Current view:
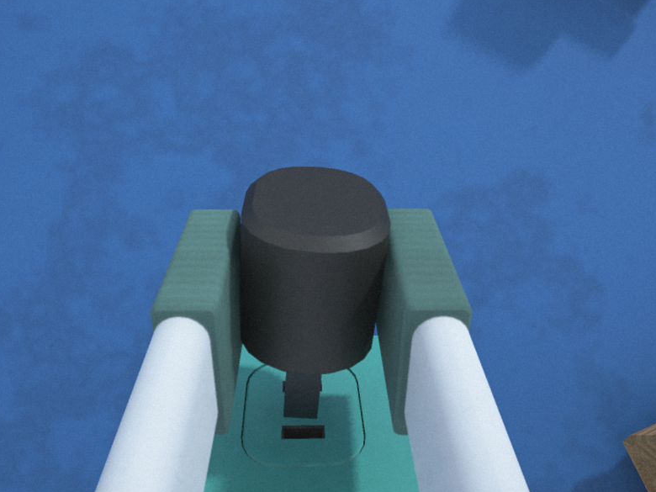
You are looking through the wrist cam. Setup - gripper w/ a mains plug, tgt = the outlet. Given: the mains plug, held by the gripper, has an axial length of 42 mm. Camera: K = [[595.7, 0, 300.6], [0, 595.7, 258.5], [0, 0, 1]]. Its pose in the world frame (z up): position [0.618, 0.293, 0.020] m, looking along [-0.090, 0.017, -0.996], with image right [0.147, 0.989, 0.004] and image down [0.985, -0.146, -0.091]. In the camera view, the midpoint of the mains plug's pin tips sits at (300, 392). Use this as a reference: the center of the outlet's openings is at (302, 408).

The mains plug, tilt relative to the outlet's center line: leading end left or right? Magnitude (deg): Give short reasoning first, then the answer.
Leading end at (300, 392)
30 mm back along its center line: (311, 261)
If it were straight, that would be at (298, 260)
The difference has a component of 12.7 px right
At about 5.88 px/mm, that's 12.7 / 5.88 = 2.2 mm
Its tail end leans asin(2.2 / 30) = 4° that way, so its leading end points left
Answer: Left, 4 degrees

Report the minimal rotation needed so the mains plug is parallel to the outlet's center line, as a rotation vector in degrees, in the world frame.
[2, -1, 3]

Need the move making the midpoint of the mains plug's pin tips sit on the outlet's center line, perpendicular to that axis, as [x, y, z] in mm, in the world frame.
[0.0, 0.4, 0.0]

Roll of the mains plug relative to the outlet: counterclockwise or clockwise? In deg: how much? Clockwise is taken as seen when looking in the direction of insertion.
Clockwise, 1 degree

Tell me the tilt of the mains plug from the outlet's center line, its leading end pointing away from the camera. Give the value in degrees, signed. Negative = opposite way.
+1

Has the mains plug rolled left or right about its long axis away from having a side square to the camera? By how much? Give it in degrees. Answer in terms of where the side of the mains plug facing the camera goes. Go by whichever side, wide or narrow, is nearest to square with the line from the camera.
Right, 3 degrees
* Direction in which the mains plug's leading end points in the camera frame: [-0.06, 0.86, 0.51]
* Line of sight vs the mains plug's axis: 47 degrees
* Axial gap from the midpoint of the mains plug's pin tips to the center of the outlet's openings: 4.1 mm
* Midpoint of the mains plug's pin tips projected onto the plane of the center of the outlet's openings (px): (300, 408)
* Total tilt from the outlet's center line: 4 degrees
